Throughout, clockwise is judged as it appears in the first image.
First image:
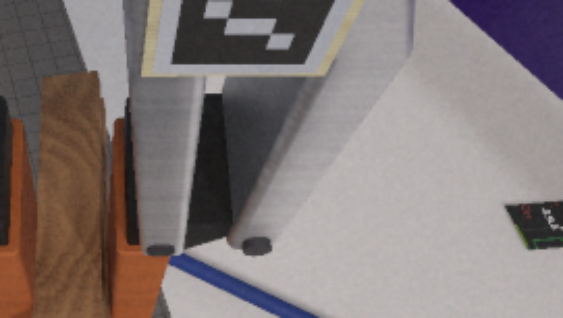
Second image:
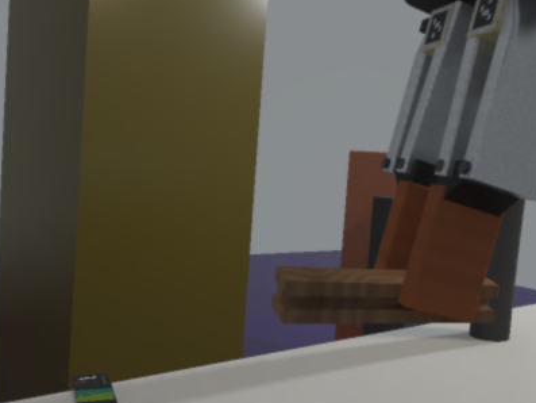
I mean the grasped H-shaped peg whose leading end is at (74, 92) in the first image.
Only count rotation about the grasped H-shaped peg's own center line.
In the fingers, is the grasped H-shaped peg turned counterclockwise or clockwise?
counterclockwise

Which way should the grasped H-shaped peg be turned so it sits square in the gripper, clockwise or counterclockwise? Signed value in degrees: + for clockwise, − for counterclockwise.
+9

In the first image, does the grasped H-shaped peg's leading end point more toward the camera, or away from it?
away
